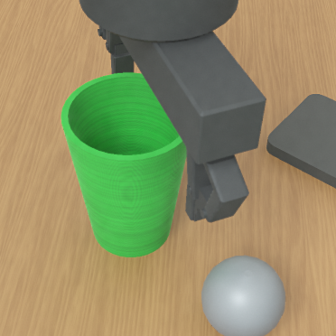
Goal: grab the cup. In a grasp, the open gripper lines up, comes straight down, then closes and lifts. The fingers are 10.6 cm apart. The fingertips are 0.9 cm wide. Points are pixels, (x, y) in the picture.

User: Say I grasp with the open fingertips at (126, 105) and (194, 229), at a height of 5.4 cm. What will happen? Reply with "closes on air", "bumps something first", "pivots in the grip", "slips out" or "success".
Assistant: success
